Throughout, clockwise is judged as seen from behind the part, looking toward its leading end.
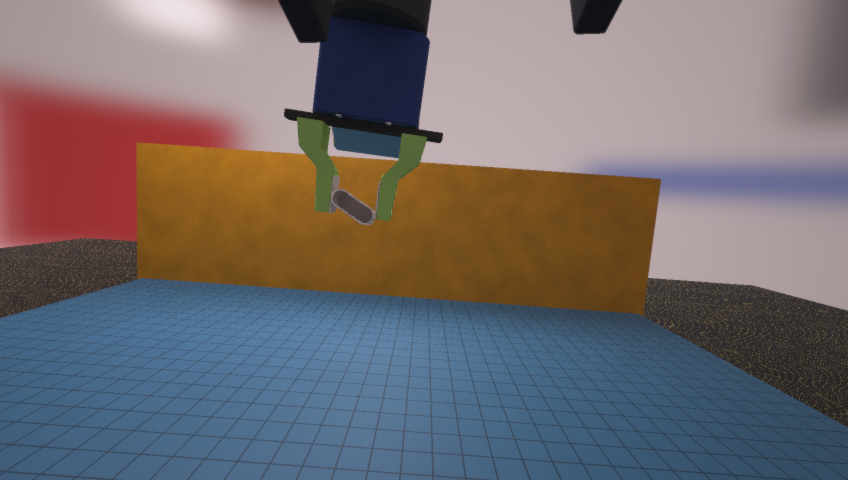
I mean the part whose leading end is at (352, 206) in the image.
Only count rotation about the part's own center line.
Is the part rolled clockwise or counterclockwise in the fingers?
counterclockwise
